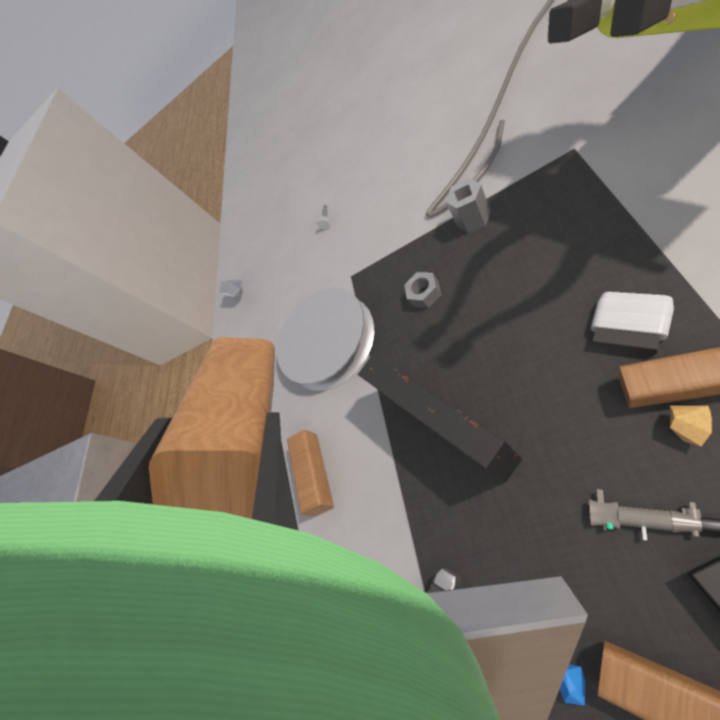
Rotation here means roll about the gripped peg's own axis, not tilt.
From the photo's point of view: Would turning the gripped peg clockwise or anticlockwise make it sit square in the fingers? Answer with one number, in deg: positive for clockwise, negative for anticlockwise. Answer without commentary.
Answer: -5
